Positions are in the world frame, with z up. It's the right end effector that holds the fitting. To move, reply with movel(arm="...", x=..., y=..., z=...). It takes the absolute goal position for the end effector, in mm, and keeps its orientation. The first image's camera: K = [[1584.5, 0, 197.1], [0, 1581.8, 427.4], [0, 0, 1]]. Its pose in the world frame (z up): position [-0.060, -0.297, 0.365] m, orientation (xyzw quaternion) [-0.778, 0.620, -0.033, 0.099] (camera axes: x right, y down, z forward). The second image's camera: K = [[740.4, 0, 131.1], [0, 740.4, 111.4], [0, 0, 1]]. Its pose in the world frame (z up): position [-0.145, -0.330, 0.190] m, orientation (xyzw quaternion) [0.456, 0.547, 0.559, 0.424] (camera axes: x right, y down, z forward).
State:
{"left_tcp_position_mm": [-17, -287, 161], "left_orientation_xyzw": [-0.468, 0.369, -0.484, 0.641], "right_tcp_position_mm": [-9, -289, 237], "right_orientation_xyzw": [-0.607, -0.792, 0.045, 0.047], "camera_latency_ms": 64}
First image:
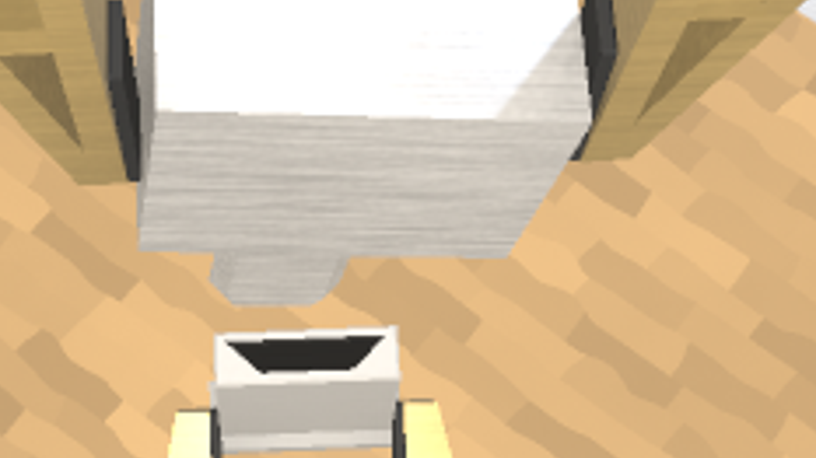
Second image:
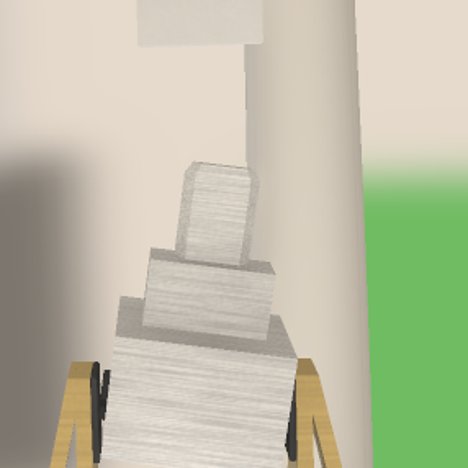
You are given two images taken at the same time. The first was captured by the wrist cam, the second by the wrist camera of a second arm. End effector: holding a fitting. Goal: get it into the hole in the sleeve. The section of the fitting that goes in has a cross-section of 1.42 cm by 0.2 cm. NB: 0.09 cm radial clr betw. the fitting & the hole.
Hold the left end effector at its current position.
movel(arm="left", x=-17, y=-287, z=161)
